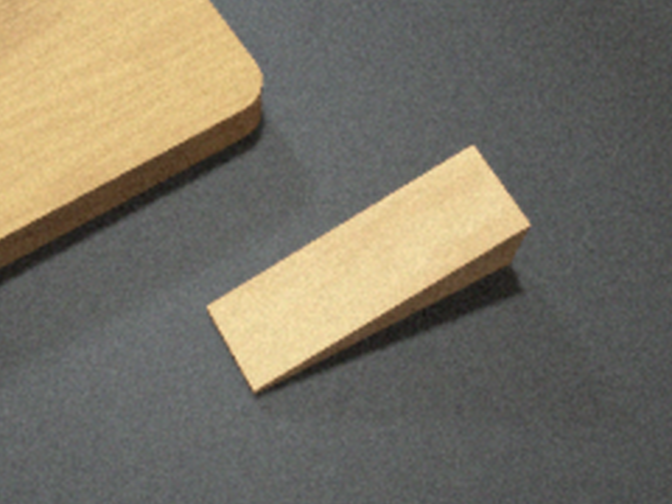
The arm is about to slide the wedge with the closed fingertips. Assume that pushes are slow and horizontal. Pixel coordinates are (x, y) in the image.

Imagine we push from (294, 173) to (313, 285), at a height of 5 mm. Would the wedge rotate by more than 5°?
Yes
